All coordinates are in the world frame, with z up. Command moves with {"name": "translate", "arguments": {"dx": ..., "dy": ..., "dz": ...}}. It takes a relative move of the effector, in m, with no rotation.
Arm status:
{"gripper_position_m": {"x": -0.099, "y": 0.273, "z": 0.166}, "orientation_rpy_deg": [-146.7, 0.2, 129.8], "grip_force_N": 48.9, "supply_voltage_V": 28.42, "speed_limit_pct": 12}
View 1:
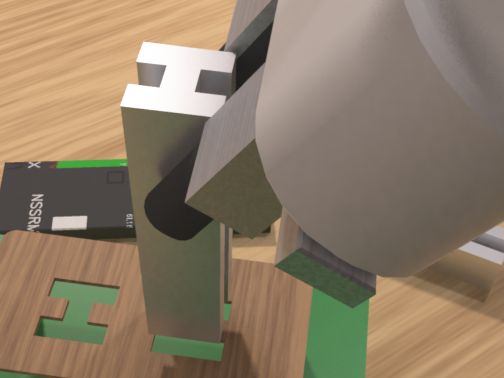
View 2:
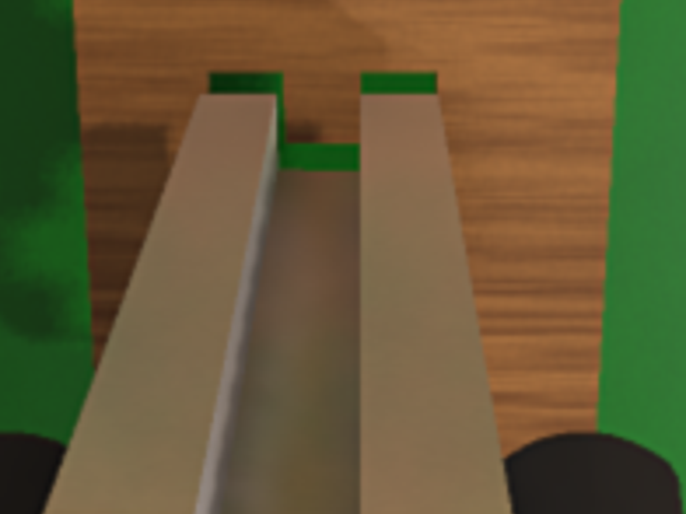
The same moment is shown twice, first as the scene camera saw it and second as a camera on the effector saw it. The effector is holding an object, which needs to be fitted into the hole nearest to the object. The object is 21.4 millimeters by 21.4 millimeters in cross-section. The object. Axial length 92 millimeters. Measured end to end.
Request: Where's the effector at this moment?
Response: {"x": -0.099, "y": 0.273, "z": 0.166}

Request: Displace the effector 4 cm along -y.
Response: {"name": "translate", "arguments": {"dx": 0.000, "dy": -0.040, "dz": 0.000}}
